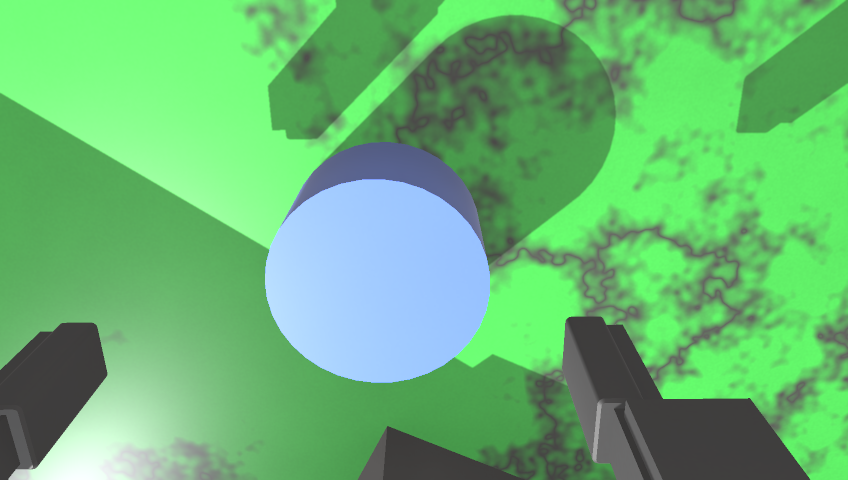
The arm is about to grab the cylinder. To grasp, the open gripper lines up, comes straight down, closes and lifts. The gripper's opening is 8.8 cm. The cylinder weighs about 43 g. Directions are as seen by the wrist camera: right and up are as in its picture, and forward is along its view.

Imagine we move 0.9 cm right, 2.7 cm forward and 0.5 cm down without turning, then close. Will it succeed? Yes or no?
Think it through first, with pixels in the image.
Open fingertips: (197, 354) and (578, 349)
Their height above the table: 1.8 cm
Way in: clear.
The fingers overlap it by 1.2 cm from their tips.
They only catch its edge, so the first finger pushes it aside.
Answer: No
